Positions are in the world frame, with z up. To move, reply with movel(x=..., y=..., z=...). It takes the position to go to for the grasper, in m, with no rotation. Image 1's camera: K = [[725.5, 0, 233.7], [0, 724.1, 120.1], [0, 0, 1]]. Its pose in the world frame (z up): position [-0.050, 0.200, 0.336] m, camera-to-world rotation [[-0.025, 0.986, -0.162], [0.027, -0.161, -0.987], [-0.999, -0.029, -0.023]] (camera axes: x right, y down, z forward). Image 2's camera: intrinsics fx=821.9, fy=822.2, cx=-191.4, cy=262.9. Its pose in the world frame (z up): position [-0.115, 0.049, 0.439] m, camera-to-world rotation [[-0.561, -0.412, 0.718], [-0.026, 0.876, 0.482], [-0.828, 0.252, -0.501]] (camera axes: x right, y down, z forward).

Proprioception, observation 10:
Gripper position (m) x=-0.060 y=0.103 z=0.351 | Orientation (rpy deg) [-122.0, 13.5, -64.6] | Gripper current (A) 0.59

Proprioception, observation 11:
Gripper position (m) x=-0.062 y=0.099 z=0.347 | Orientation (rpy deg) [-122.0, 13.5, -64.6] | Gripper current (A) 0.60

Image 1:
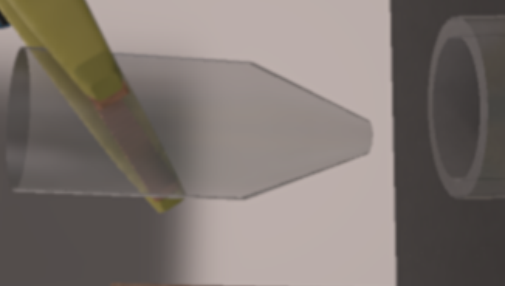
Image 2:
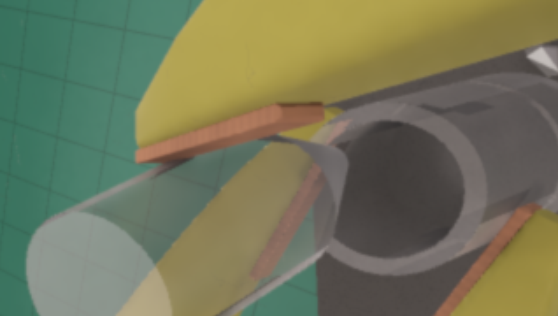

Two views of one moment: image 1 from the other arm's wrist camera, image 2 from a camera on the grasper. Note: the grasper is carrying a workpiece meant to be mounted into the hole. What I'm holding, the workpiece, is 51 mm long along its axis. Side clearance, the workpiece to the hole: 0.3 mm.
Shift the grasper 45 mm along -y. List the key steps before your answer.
Now at x=-0.062 y=0.099 z=0.347
Move by x=0.000 y=-0.045 z=0.000
x: -0.062 + 0.000 = -0.062
y: 0.099 - 0.045 = 0.054
z: 0.347 + 0.000 = 0.347
Answer: movel(x=-0.062, y=0.054, z=0.347)

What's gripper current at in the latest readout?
0.60 A

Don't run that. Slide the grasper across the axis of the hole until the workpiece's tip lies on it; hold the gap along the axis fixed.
movel(x=-0.065, y=0.104, z=0.347)

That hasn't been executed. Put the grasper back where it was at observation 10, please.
movel(x=-0.060, y=0.103, z=0.351)
